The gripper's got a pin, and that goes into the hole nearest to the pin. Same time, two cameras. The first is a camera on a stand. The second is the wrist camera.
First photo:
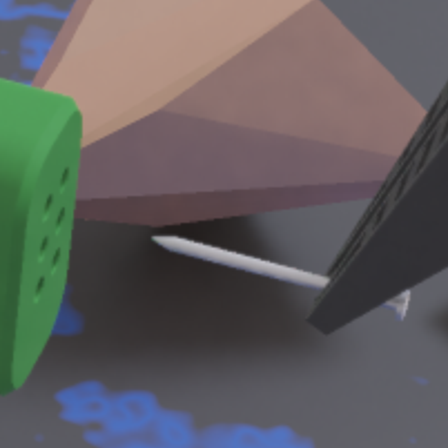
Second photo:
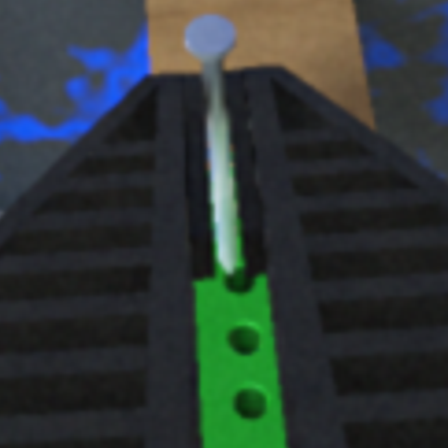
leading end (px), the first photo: (152, 238)
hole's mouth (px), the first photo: (59, 220)
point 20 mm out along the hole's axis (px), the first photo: (179, 252)
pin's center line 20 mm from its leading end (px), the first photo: (273, 270)
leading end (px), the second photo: (229, 273)
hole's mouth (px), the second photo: (245, 338)
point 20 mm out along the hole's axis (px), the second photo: (238, 244)
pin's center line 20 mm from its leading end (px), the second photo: (221, 168)
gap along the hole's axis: 15.0 mm
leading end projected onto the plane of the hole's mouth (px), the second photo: (235, 342)
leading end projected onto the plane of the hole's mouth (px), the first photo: (62, 214)
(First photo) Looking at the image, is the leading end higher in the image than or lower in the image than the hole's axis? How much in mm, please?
1.1 mm higher
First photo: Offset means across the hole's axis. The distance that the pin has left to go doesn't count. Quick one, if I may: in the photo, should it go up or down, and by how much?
Down, 1.1 mm
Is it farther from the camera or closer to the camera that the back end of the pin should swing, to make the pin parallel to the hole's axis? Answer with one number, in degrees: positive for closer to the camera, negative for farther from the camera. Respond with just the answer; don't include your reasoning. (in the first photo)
0
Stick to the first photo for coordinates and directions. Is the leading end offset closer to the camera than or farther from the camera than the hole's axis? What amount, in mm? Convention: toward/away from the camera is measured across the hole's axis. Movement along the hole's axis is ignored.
0.6 mm farther
